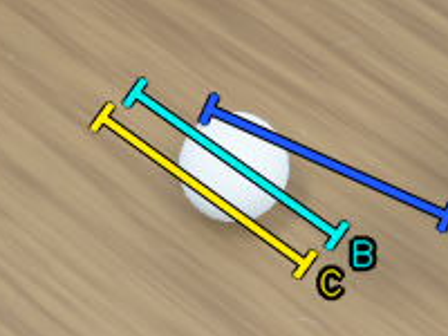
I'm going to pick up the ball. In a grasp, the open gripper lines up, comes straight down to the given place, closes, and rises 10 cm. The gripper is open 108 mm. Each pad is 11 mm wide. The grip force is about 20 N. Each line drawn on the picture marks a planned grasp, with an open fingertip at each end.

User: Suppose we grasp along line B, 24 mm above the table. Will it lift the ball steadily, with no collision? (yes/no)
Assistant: yes
